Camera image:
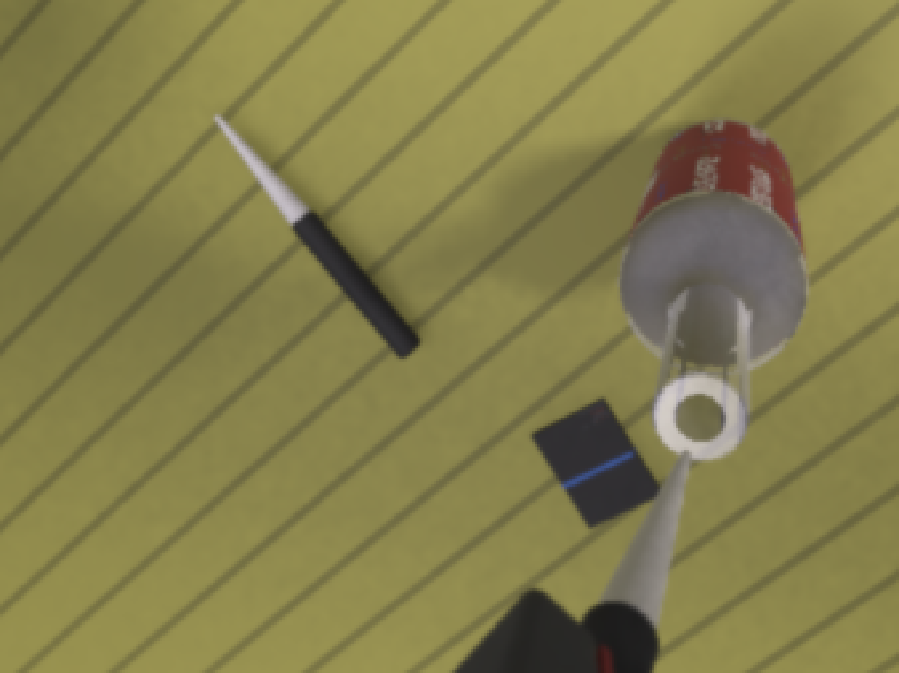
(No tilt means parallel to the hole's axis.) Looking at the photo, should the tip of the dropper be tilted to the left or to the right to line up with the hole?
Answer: To the left.

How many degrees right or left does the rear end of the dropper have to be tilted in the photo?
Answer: 7° right.

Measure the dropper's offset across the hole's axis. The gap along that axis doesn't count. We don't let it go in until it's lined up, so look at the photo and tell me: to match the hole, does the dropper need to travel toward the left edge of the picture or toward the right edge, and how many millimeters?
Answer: Toward the right edge, 1 mm

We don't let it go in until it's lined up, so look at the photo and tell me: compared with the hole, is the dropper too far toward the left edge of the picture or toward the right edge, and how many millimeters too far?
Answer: Toward the left edge, 1 mm
